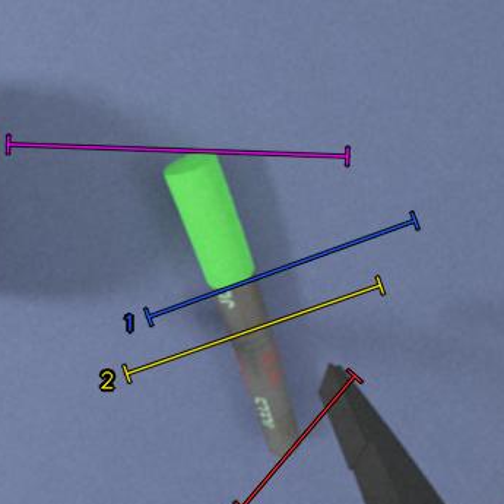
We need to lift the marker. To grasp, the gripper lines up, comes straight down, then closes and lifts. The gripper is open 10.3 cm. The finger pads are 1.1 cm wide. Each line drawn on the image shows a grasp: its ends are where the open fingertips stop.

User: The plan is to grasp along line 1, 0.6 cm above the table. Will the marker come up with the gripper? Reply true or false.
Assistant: true
